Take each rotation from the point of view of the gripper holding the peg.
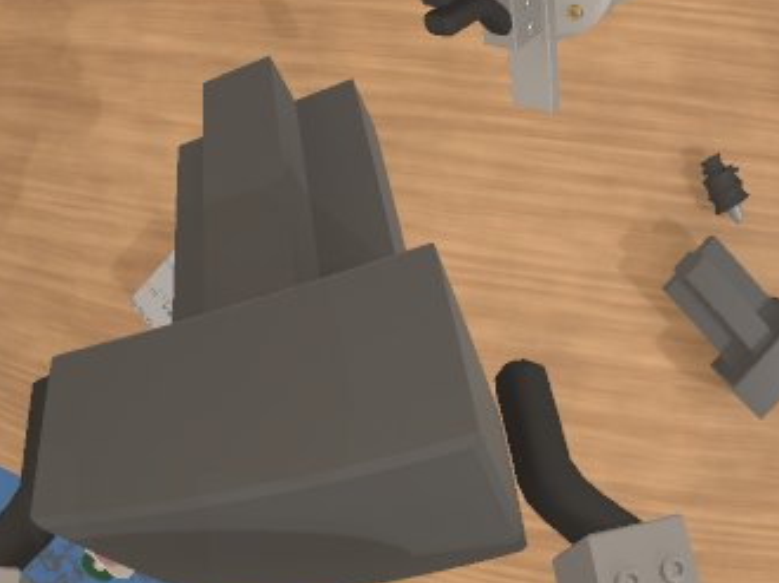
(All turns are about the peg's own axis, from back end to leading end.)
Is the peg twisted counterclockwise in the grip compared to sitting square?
yes
